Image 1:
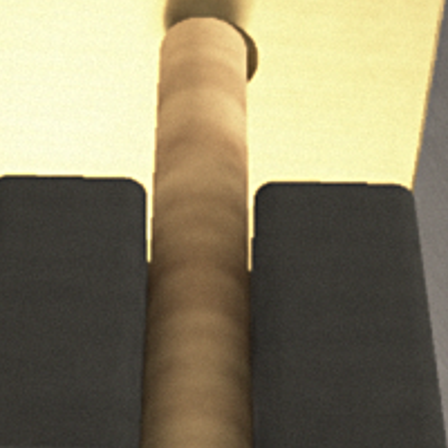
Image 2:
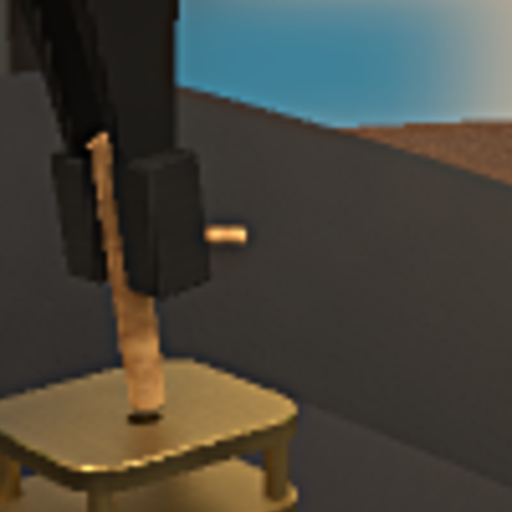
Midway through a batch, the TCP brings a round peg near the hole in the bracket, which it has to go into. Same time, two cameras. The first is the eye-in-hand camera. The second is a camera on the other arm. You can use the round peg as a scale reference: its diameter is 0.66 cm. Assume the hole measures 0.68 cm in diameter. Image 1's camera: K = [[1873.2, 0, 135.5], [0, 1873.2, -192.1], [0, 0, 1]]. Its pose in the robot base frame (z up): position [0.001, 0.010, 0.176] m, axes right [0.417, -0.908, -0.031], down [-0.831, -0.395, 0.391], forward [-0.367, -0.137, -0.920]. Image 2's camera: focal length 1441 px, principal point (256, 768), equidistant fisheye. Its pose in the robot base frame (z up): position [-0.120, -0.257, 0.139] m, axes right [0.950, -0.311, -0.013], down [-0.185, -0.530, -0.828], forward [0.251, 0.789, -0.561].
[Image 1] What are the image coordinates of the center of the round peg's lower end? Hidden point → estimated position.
(202, 48)
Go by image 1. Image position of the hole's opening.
(214, 58)
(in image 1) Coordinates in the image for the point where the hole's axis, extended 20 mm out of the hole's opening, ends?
(217, 212)
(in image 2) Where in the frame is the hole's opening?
(143, 418)
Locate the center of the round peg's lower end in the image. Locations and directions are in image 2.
(148, 404)
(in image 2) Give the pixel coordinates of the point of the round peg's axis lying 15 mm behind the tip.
(137, 326)
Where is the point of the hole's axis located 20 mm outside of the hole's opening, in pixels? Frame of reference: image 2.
(138, 309)
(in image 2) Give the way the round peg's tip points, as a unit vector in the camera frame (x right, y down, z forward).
[0.10, 0.78, 0.61]
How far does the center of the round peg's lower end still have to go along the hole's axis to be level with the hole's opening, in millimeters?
2 mm
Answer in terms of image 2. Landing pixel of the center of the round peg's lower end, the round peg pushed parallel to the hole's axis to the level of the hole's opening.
(149, 414)
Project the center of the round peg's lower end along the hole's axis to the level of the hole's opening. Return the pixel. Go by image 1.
(202, 35)
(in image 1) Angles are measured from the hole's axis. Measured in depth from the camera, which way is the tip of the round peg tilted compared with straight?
Toward the camera
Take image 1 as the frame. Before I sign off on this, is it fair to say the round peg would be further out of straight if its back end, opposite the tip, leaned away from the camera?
Yes
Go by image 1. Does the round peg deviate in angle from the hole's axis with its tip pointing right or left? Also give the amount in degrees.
1° right
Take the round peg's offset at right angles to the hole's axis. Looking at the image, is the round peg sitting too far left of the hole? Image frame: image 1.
Yes
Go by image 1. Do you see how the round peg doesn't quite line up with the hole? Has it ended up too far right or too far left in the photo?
It's ended up too far left.
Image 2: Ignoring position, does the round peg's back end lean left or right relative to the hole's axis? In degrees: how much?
5° left
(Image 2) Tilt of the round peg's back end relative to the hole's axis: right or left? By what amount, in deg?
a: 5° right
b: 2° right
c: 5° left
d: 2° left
c
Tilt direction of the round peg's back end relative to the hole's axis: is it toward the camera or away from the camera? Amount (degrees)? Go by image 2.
3° toward
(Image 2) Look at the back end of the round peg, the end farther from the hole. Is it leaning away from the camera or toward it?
Toward it
